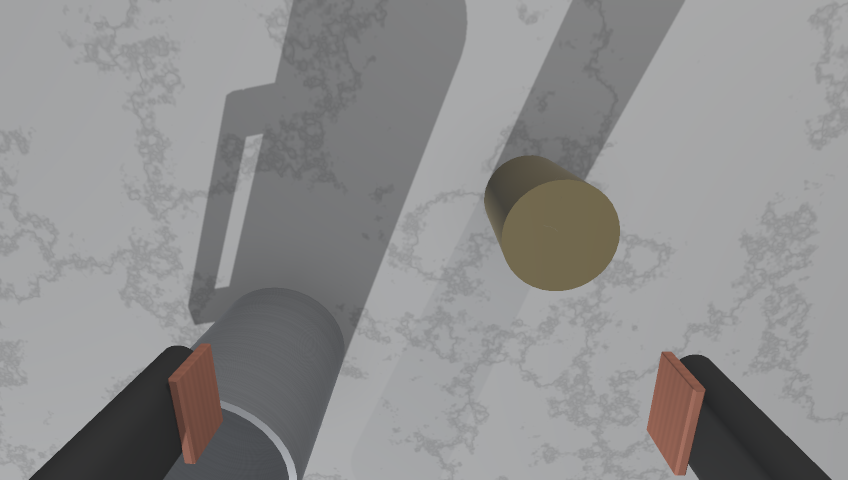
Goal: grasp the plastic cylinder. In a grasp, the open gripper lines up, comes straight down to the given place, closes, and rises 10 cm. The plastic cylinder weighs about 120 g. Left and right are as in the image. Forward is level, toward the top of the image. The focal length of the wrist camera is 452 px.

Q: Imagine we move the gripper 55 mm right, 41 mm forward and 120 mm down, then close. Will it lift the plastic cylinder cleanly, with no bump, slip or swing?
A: No.

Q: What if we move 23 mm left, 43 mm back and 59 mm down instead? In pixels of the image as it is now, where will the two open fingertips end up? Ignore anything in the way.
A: (245, 382) and (509, 388)

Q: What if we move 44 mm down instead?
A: (277, 302) and (592, 307)
